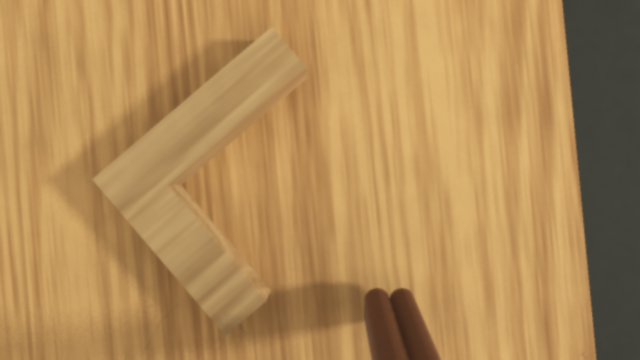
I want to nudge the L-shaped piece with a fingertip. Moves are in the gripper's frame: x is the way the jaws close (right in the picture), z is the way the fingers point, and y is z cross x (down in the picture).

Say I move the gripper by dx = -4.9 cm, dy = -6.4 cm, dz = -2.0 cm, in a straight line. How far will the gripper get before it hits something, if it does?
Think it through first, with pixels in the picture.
Path of the gripper's tip: (387, 304) to (200, 108)
Height above the table: 0.6 cm to 4.3 cm
Nothing is in the way.
Answer: All the way

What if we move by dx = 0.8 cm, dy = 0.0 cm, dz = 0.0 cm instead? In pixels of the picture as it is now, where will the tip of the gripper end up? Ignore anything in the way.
(413, 304)
